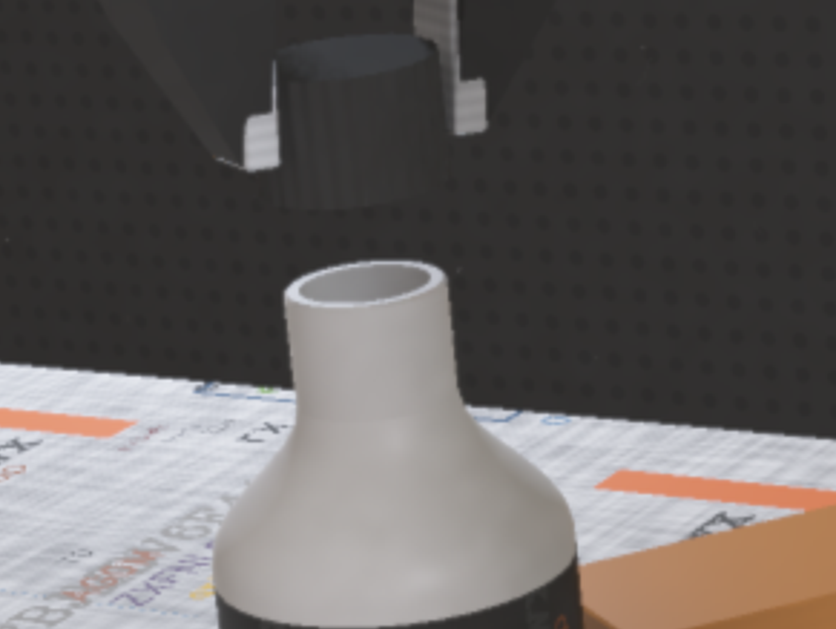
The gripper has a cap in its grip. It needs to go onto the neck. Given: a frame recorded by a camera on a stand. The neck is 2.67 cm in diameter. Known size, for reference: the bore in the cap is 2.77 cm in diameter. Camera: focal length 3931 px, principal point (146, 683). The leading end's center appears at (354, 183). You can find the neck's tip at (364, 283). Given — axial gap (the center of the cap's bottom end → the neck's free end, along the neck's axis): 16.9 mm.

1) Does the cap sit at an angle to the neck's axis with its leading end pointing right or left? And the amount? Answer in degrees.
0 degrees
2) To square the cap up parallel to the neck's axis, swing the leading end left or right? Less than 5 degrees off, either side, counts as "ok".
ok
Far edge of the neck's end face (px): (362, 262)
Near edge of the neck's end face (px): (367, 305)
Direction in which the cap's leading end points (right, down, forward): [0.13, 0.92, 0.36]
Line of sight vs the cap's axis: 76 degrees
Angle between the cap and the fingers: 4 degrees
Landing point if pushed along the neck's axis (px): (365, 283)
